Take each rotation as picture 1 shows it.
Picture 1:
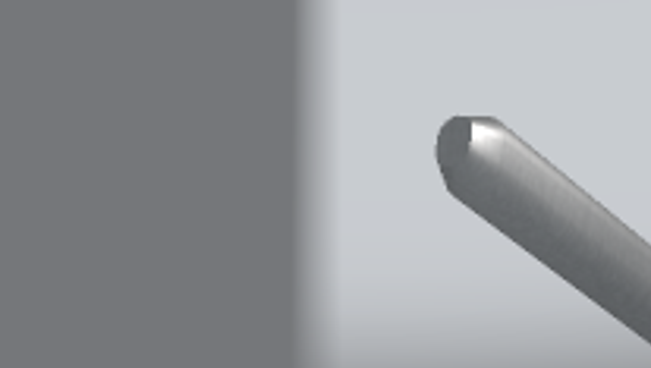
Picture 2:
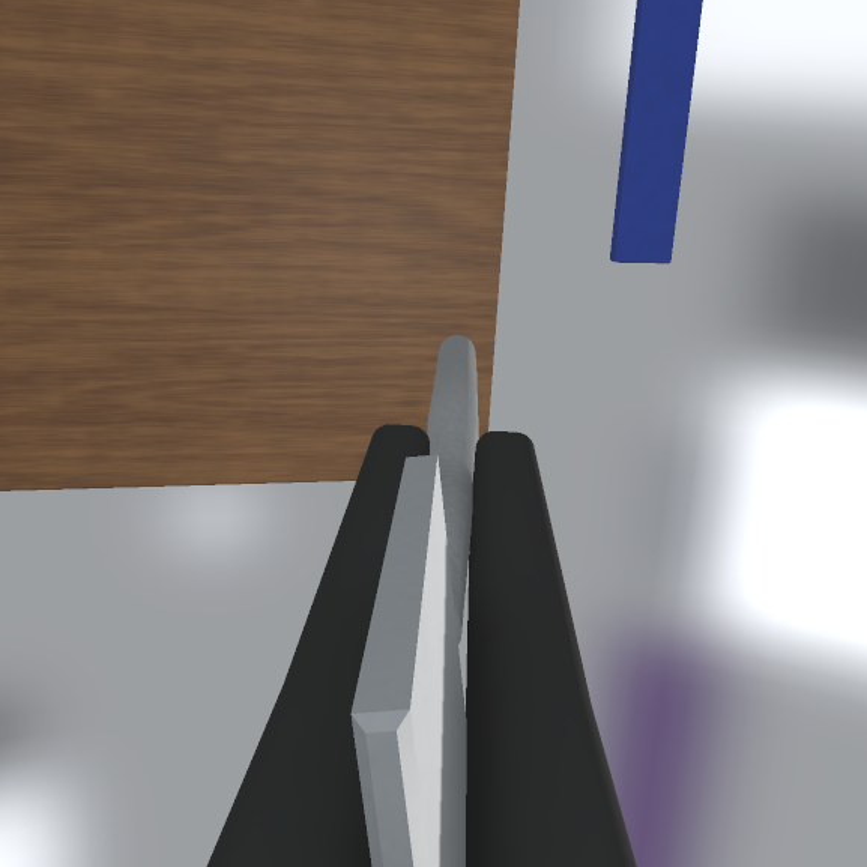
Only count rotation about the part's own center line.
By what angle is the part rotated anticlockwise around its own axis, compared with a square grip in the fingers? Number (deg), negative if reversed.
-9
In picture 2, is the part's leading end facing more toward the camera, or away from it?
Away
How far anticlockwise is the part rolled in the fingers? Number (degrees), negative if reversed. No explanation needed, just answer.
-9
